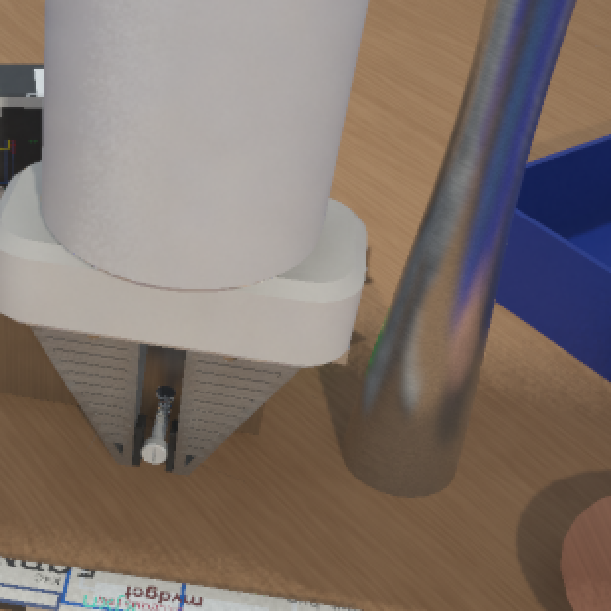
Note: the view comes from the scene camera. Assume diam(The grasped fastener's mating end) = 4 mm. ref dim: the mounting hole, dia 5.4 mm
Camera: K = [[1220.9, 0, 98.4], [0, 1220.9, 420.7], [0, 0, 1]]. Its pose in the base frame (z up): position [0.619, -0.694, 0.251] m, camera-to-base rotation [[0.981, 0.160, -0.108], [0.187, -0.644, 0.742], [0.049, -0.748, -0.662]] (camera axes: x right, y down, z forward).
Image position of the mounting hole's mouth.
(166, 393)

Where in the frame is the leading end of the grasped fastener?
(166, 401)

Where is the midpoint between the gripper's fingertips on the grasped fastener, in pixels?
(154, 461)

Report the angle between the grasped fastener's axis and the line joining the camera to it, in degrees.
40

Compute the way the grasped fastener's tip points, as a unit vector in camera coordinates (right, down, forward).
[0.19, -0.64, 0.74]

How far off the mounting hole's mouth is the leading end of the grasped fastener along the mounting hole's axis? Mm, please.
3 mm

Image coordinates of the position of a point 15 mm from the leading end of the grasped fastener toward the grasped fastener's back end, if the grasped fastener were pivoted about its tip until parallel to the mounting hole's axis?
(159, 433)

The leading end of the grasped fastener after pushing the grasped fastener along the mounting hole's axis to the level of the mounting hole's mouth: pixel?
(168, 394)

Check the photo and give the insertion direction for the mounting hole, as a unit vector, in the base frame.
[0.00, 1.00, 0.00]

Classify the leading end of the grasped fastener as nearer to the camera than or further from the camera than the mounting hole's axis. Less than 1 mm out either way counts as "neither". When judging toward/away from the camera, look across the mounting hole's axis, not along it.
neither

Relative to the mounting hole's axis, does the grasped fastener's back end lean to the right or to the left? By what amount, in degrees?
0°

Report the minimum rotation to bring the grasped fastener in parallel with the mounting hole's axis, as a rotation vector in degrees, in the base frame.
[0, 0, 0]
